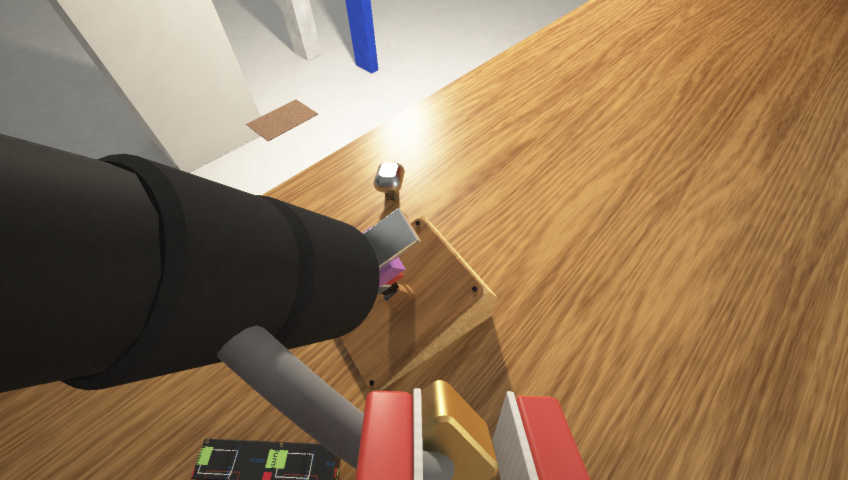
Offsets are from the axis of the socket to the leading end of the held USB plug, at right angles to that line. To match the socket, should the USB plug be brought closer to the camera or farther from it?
Farther
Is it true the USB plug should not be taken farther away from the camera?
No
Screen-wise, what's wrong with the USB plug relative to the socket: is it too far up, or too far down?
It's too far up on the screen.
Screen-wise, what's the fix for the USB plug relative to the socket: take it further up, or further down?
Take it further down on the screen.
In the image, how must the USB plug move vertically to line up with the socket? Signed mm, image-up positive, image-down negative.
-3.5 mm
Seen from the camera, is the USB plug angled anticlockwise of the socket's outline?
No
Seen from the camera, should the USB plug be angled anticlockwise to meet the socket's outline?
Yes
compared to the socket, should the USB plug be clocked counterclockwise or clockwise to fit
counterclockwise
